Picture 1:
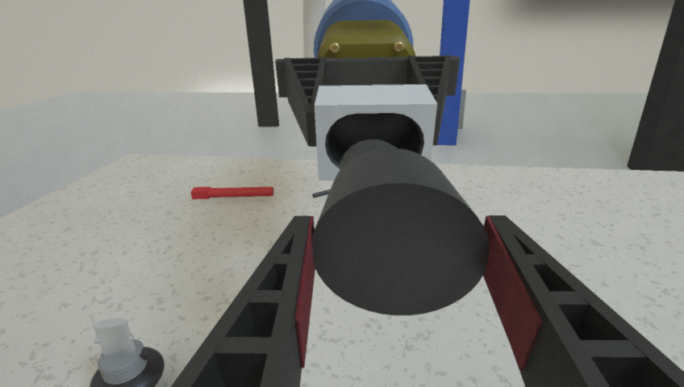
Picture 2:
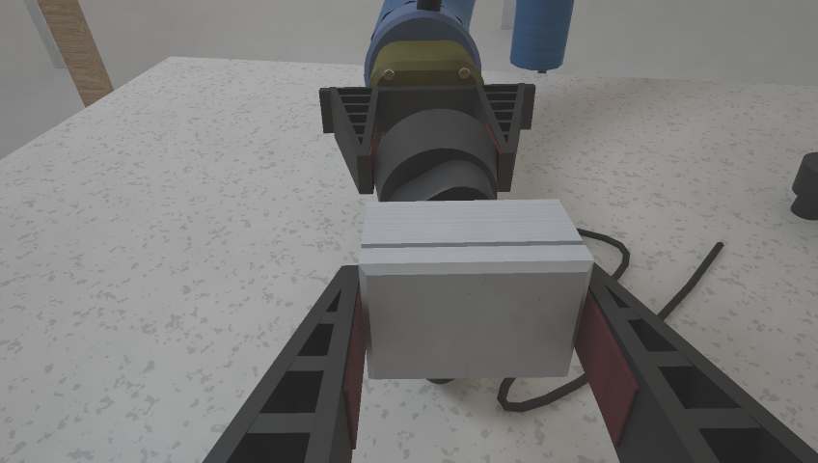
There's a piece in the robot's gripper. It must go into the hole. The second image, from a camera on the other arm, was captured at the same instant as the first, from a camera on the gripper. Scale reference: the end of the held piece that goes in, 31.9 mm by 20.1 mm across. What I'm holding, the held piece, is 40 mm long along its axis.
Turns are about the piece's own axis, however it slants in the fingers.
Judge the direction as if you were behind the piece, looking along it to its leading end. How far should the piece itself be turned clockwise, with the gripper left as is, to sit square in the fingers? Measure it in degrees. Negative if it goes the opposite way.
-31.3

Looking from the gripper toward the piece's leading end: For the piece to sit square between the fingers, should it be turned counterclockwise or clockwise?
Counterclockwise
